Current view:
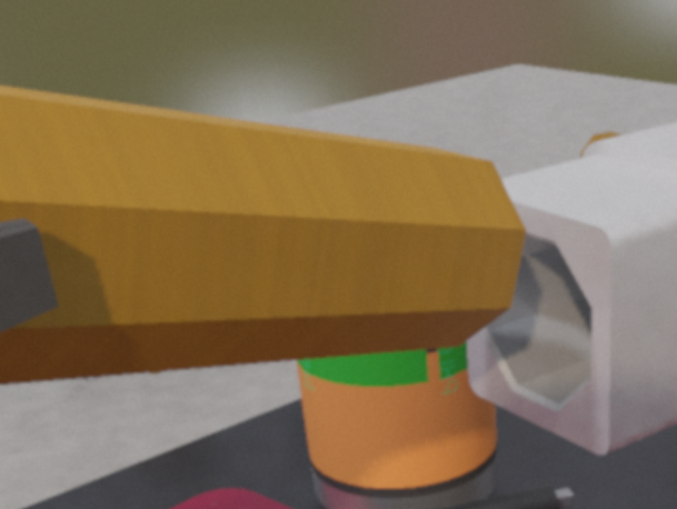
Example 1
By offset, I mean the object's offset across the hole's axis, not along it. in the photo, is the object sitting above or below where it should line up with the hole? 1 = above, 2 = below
1
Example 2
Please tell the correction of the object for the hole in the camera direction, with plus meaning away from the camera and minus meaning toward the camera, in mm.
+11.0 mm
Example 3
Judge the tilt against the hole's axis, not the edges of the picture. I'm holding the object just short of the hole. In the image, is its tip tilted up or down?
Down
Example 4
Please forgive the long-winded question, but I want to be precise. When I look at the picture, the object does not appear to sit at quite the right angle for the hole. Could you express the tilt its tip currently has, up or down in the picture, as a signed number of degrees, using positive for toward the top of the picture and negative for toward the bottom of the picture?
-9.0°
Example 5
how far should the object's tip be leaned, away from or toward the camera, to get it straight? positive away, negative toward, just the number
-20.8°
